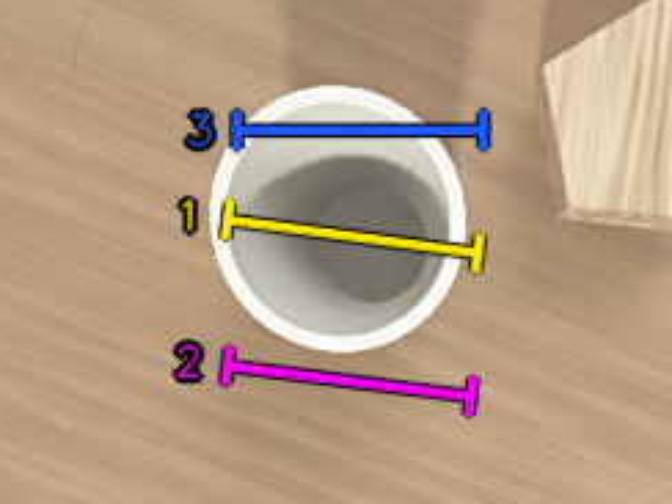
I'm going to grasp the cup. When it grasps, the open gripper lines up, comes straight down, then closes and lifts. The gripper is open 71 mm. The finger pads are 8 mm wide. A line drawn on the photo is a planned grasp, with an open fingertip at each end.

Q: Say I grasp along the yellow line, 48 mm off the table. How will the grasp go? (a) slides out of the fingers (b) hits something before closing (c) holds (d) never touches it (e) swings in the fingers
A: c
